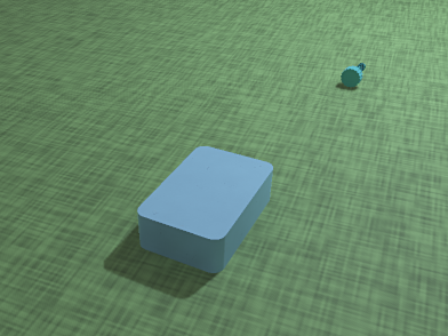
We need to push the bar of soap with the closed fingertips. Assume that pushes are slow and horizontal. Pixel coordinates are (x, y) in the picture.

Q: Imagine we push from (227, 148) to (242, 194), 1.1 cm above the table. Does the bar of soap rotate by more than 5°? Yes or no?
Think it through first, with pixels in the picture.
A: In the picture, it goes mostly down.
The center of mass is at (208, 203).
The push's line passes right of the center of mass.
Pushing down, right of the center of mass, turns it clockwise.
Answer: Yes
